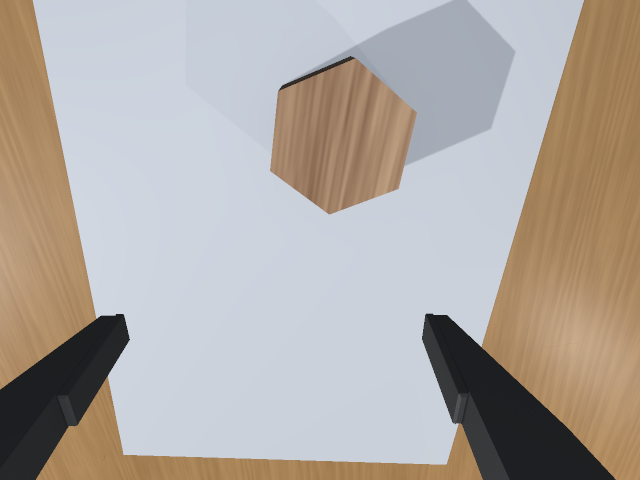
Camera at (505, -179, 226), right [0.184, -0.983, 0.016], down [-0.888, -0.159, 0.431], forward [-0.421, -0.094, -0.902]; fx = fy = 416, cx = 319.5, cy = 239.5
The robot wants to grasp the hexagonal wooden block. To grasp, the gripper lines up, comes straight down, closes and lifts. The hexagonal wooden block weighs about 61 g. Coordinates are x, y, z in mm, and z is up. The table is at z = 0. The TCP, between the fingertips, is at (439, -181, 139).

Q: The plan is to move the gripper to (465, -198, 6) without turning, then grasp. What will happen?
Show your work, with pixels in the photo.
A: Open fingertips: (261, 131) and (407, 132)
Their height above the table: 6 mm
Way in: clear.
The fingers overlap it by 22 mm from their tips.
Width at the pads: 65 mm
Once gripped, the pads press on it about 5° from head-on.
Weight: about 61 g
Center of mass: (339, 136), 1 mm horizontally from the middle of where it's gripped
The pads can hold that.
Answer: It's held firmly, and lifts cleanly.

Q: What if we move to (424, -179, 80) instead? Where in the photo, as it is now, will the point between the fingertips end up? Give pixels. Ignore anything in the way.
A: (277, 264)

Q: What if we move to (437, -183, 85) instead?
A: (291, 242)

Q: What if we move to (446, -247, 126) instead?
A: (504, 309)

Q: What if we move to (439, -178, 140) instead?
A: (261, 326)

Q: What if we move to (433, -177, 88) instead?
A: (274, 251)

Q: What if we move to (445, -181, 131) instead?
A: (282, 287)

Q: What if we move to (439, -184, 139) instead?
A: (284, 327)

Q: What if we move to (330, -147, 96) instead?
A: (174, 449)
